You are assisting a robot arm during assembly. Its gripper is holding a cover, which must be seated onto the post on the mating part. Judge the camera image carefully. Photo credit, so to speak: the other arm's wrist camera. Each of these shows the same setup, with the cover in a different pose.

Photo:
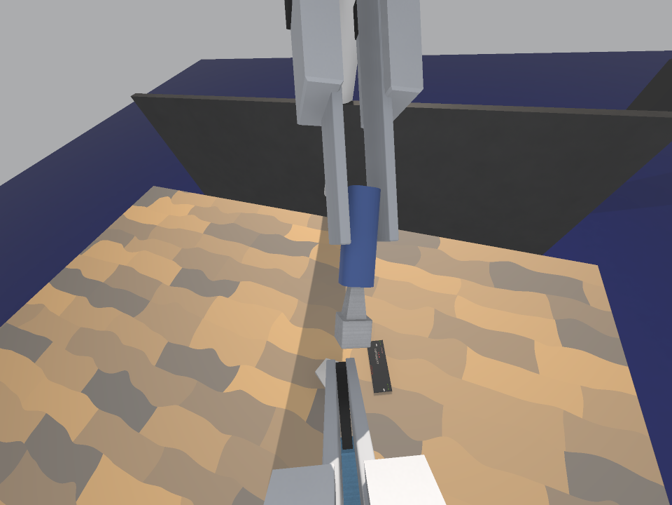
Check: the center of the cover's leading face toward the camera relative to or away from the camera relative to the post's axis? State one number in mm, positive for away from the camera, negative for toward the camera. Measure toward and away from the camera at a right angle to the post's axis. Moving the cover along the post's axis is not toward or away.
-3

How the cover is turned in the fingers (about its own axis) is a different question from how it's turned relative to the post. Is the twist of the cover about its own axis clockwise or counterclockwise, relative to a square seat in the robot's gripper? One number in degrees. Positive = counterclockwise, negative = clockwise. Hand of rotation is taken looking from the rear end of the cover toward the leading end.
0

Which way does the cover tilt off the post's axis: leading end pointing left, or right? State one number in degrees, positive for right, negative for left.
-8

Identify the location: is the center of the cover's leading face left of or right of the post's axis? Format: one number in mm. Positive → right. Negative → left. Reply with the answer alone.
6
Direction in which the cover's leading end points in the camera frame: [-0.07, 1.00, 0.04]

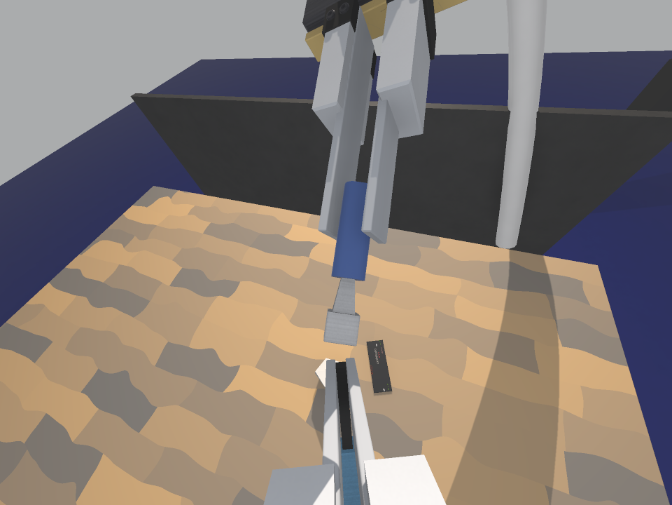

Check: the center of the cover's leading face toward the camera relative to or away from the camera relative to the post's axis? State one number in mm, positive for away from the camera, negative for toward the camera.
-10

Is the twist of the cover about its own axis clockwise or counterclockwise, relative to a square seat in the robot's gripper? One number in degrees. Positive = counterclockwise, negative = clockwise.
30

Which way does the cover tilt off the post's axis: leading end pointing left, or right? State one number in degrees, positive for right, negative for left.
-13

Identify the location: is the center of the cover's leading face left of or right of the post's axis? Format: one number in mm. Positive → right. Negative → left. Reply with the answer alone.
0
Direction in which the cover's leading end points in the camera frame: [-0.14, 0.98, -0.14]

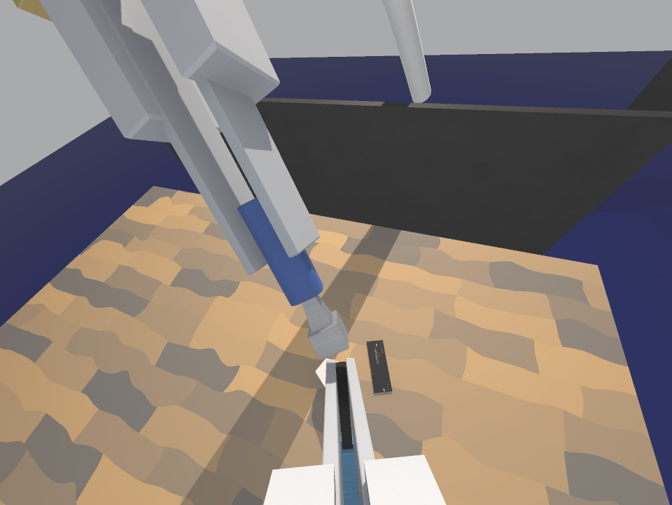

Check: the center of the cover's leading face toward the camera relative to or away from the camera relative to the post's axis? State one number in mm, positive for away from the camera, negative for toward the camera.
-7

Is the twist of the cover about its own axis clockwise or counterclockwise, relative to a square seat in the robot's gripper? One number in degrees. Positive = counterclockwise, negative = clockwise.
20

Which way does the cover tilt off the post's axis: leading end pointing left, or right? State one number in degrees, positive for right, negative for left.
21

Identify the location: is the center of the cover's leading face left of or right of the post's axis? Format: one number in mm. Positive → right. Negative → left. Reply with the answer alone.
-2
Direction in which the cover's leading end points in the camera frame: [0.43, 0.88, 0.20]

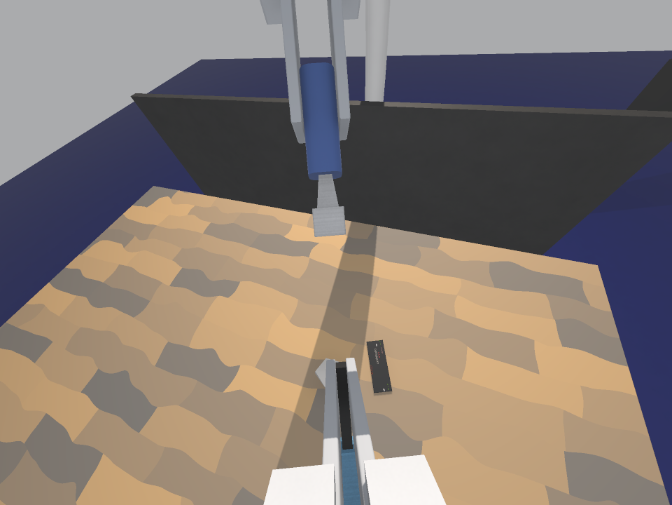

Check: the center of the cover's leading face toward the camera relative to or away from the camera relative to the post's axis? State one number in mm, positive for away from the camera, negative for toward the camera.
0

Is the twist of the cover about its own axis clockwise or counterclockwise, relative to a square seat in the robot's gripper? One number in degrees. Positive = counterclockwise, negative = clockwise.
0

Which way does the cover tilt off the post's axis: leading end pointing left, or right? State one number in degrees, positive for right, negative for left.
0

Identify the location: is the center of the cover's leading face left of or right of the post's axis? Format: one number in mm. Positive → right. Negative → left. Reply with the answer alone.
0
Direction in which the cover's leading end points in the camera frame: [0.08, 0.99, 0.08]

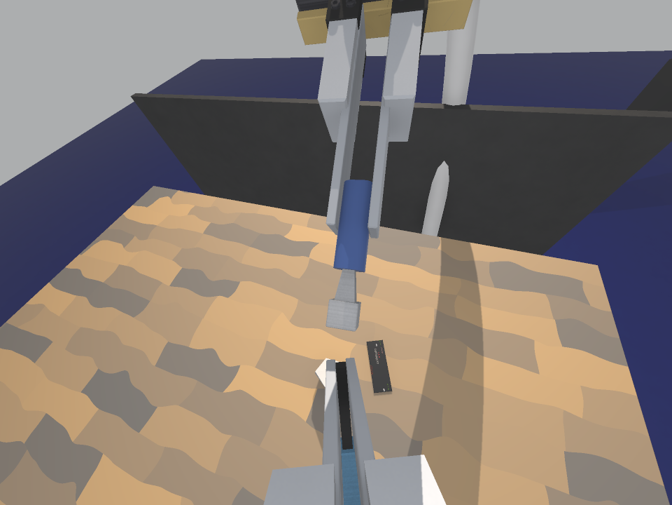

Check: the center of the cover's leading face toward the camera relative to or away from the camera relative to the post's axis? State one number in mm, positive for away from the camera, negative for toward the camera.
-1

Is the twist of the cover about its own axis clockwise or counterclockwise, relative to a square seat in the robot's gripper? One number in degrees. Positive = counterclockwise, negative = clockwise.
0

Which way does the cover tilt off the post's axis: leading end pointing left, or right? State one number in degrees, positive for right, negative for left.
-12

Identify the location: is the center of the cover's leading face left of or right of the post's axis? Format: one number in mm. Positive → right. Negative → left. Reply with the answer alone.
2
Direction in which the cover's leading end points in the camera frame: [-0.13, 0.98, -0.13]

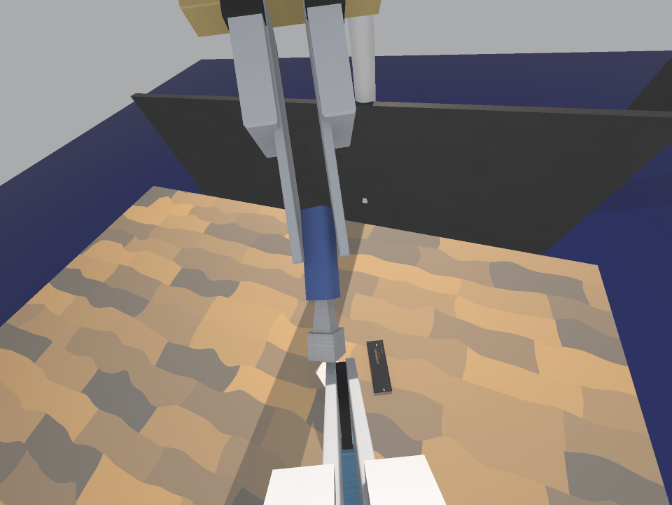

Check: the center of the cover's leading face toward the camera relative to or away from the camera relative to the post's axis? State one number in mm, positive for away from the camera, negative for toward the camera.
-2

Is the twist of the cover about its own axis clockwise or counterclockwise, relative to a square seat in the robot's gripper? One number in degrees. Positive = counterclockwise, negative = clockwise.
-24

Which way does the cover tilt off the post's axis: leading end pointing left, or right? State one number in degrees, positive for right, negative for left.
-1

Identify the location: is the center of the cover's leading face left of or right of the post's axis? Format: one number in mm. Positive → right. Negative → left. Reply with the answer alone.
-6
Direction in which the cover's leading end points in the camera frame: [0.07, 0.99, -0.10]

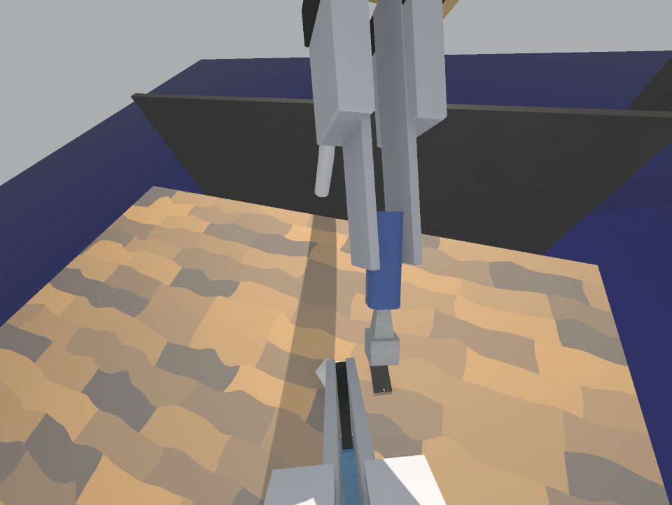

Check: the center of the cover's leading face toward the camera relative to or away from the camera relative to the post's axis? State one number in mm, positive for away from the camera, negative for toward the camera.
3

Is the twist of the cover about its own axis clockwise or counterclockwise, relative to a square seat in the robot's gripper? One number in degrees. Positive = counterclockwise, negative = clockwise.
-13

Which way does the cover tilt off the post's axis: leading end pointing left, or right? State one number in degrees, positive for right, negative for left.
-5

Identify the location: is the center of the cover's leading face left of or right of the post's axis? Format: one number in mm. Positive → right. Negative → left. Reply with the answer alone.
20
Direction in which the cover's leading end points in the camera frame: [0.00, 0.99, 0.12]

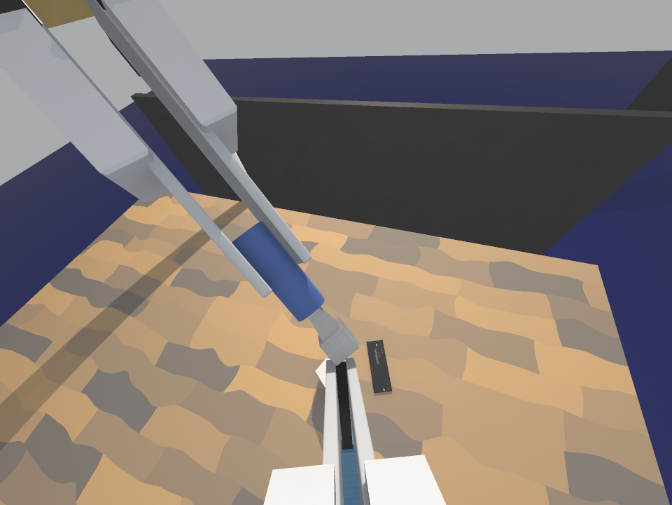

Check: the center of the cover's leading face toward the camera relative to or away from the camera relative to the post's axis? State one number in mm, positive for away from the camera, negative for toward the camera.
0

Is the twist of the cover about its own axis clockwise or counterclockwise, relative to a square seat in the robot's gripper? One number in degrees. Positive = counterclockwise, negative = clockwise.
-16

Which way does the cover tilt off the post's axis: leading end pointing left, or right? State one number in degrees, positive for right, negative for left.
32

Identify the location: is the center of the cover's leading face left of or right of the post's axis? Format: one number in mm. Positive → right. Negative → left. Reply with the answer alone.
3
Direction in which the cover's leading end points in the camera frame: [0.59, 0.78, 0.20]
